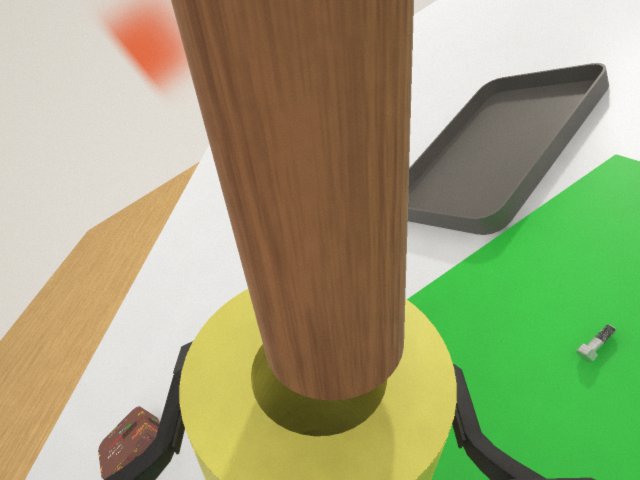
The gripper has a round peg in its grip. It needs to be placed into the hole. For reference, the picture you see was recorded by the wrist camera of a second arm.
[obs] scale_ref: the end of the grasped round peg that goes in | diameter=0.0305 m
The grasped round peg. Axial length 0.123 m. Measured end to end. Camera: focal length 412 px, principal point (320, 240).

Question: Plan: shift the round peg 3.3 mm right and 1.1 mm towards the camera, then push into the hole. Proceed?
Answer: Not yet. That move goes the wrong way. Swing the round peg's rear end 6° right and 2° towards the camera, pivoting on its leading end. Shift the round peg 3.3 mm left and 1.1 mm towards the camera. Then push it straight in.
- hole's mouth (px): (319, 369)
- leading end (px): (334, 338)
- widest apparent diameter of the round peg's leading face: 138 px
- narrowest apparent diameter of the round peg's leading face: 108 px
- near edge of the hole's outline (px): (317, 436)
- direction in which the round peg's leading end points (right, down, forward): [0.10, 0.81, 0.58]
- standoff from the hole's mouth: 9.9 mm
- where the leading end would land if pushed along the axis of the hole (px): (333, 365)
